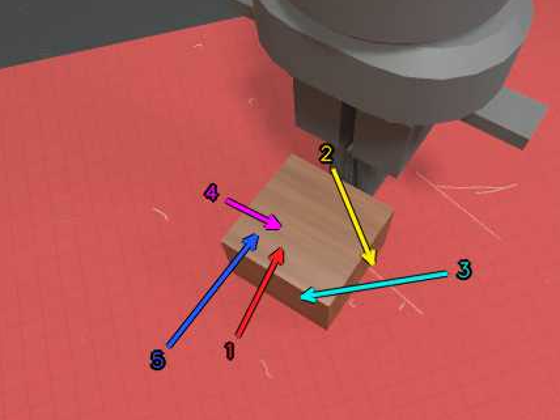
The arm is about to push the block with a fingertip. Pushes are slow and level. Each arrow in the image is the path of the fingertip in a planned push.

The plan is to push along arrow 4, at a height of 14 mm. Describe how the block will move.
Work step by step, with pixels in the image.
The push goes from (227, 201) to (278, 226).
In the image, it goes mostly right.
The center of mass is at (309, 242).
The push's line passes through the center of mass.
Pushing right, through the center of mass, slides it with almost no turn.
Answer: It slides along with almost no turn.
